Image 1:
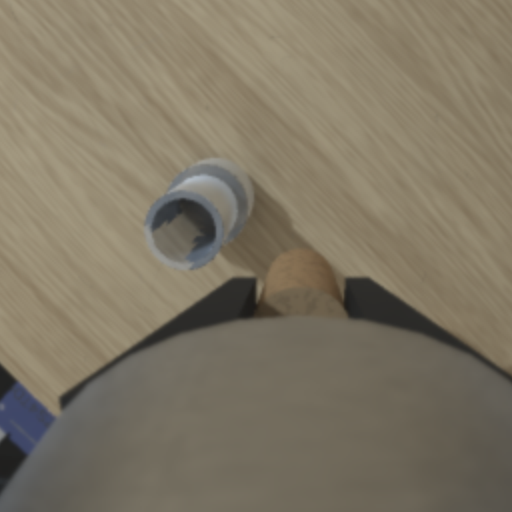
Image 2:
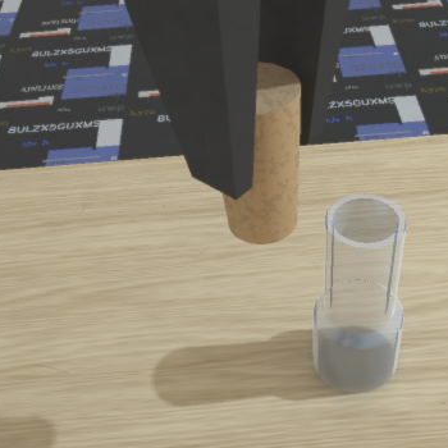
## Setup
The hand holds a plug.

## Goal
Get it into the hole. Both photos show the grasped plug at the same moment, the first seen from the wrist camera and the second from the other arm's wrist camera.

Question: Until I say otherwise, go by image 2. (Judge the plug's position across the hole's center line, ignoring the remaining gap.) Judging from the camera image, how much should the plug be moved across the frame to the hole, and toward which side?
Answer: 33 mm toward the right
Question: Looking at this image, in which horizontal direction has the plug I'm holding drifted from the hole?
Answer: To the left.
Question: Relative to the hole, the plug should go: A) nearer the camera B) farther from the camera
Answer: B
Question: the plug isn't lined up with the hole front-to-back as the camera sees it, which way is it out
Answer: forward, toward the camera
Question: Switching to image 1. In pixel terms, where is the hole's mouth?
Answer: [183, 231]
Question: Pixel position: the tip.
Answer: [300, 281]
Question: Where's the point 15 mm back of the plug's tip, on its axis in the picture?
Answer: [300, 296]
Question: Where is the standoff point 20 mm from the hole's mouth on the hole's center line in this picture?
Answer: [171, 244]
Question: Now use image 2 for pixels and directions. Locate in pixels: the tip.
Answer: [262, 220]
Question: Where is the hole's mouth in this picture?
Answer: [365, 219]
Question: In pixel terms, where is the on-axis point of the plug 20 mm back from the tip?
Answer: [258, 166]
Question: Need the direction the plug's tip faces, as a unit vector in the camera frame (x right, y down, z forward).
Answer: [0.04, 0.65, 0.76]
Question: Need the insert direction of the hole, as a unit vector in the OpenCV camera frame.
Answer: [0.04, 0.65, 0.76]
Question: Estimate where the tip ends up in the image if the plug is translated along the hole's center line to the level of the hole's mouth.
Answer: [266, 273]
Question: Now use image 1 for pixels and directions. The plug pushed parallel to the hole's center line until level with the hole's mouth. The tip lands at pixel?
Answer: [300, 262]
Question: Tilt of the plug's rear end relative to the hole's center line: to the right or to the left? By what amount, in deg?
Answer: 0.0 degrees
